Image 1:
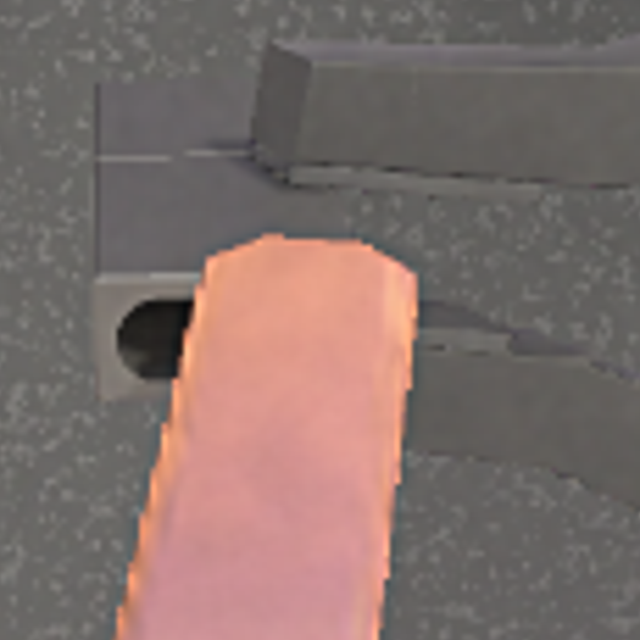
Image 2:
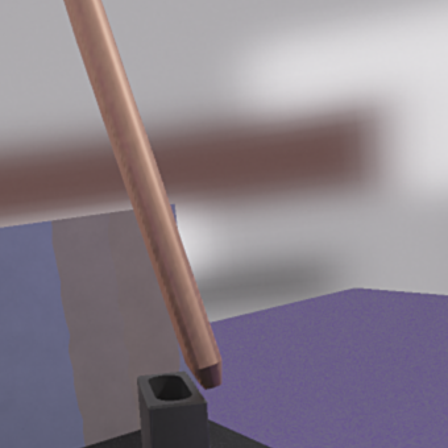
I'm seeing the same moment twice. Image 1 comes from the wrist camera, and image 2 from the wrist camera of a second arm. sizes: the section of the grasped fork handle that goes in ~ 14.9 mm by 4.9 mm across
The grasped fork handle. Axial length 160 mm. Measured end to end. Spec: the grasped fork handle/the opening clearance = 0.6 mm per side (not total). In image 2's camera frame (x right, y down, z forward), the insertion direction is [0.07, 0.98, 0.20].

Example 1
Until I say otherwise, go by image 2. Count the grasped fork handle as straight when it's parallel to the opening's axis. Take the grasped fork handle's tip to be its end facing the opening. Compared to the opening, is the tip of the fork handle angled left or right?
Right.
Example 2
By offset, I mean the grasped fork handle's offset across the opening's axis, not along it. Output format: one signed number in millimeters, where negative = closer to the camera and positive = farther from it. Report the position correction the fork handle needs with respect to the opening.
5
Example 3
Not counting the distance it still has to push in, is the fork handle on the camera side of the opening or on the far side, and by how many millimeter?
On the camera side, 5 mm.
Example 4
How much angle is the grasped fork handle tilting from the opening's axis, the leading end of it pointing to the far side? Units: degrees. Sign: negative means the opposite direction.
-7
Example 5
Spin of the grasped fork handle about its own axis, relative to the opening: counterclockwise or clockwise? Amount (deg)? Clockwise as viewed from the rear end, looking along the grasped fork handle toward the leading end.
2° clockwise
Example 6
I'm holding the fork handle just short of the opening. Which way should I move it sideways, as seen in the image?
Left.
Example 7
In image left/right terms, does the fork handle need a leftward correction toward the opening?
Yes
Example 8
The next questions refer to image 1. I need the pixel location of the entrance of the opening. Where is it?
[229, 338]
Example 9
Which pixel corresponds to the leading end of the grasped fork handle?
[313, 258]
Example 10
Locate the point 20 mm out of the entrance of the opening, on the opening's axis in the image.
[243, 429]
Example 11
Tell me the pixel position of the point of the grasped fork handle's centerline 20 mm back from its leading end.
[286, 411]
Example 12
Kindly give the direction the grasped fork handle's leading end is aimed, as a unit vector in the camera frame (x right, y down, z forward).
[0.23, -0.61, 0.76]
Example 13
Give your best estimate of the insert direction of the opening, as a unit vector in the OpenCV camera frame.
[0.09, -0.41, 0.91]
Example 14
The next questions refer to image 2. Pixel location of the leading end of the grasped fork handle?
[210, 383]
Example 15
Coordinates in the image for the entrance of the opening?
[169, 387]
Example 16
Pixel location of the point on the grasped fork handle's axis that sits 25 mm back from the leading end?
[161, 240]
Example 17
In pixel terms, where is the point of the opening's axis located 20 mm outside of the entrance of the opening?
[161, 272]
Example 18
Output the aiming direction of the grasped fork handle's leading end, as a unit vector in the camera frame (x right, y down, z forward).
[0.32, 0.94, 0.07]
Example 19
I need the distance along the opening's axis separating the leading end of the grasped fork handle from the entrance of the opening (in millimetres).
1
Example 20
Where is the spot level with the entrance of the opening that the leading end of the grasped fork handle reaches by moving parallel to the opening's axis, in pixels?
[210, 392]
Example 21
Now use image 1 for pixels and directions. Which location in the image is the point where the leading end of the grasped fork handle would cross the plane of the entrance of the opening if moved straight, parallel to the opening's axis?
[312, 253]
